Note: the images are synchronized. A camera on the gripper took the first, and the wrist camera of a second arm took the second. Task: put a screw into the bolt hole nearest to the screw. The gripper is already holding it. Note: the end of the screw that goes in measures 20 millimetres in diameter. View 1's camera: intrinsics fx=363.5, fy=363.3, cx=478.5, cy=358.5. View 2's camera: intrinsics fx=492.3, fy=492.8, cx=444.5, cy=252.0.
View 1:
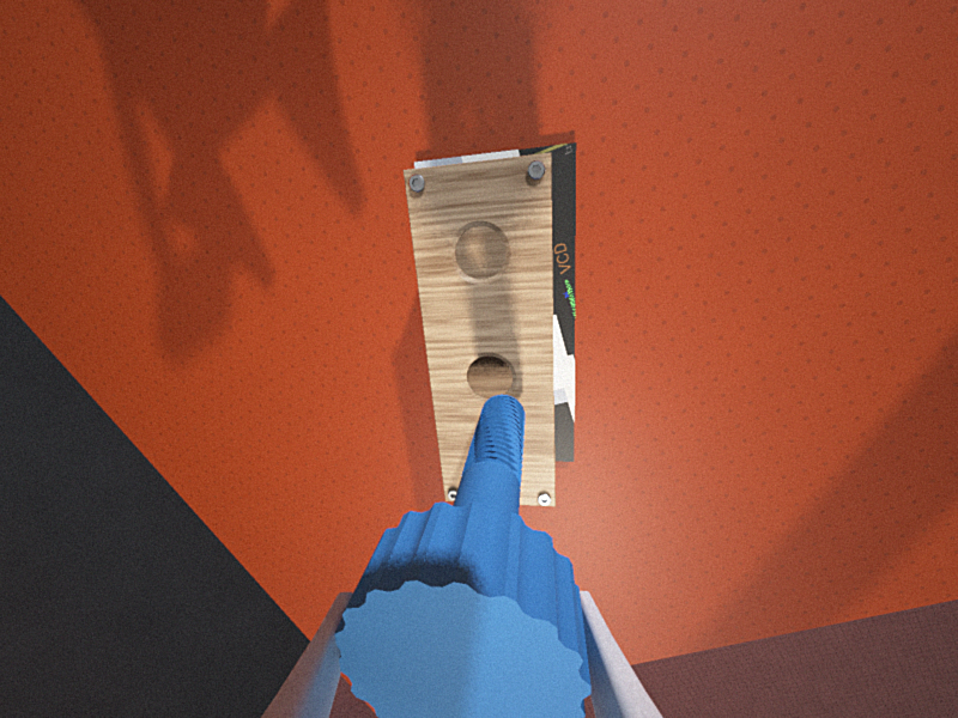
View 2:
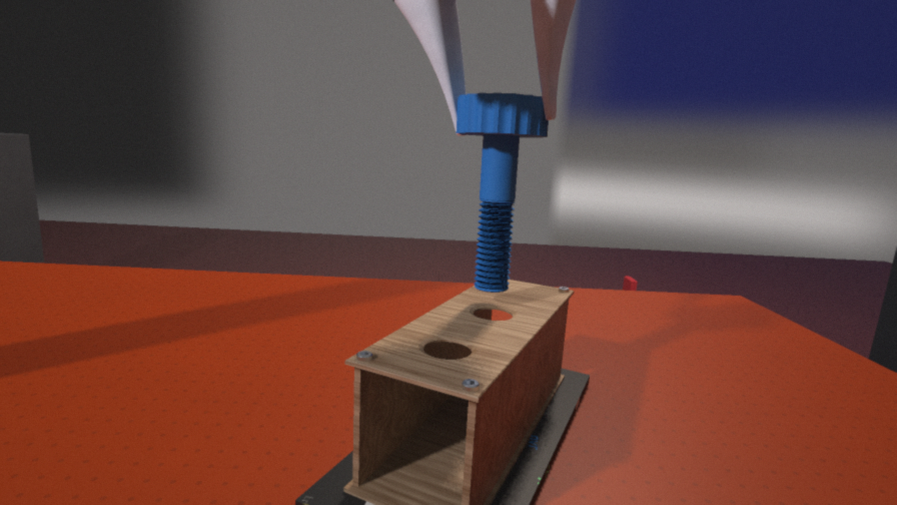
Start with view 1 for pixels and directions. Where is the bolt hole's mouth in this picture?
[489, 378]

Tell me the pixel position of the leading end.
[503, 413]

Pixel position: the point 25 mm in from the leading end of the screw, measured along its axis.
[497, 444]

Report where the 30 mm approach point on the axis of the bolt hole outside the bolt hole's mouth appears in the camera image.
[478, 407]

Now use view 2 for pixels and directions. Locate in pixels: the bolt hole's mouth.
[492, 312]

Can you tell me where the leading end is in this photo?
[491, 288]

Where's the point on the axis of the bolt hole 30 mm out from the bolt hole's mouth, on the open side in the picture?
[497, 257]

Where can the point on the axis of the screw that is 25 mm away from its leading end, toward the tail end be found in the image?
[494, 244]

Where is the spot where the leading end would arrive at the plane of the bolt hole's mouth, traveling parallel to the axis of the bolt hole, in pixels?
[490, 303]

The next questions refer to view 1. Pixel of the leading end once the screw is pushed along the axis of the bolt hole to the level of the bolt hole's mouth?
[505, 404]

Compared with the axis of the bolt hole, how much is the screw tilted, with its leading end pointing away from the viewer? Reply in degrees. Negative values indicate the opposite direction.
-0.5

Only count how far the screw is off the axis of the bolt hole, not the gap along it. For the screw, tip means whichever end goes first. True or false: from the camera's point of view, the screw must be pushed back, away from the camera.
False

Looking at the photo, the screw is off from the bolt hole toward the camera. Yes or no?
No

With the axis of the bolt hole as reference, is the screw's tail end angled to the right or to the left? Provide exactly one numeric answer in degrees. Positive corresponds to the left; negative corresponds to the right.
-1.0

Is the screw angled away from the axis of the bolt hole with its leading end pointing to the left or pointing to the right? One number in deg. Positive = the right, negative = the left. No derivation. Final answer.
-1.0

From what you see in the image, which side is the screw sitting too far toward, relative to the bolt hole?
The right

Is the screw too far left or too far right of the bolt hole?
right

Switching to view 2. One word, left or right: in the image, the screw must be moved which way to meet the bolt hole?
right

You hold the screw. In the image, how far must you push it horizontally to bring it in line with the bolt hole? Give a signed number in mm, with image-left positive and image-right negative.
-1.9 mm
